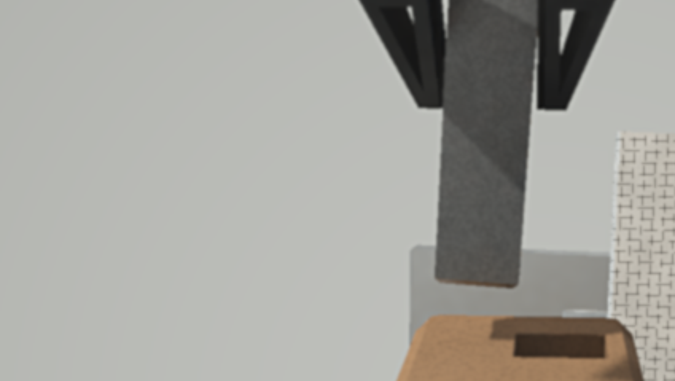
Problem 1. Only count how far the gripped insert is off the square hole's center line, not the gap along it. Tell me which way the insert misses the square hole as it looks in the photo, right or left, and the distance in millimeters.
Left, 13.7 millimeters
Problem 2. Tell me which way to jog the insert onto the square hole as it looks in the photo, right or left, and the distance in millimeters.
Right, 13.7 millimeters
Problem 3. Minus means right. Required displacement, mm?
-13.7 mm
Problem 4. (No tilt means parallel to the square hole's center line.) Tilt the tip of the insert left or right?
Right
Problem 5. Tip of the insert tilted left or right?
Left
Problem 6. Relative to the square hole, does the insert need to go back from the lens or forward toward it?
Forward toward the lens, 3.2 mm.
